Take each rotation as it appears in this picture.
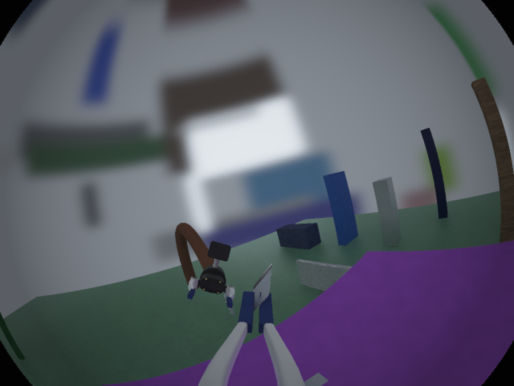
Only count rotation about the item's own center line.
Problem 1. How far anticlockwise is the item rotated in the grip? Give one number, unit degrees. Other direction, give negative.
-31
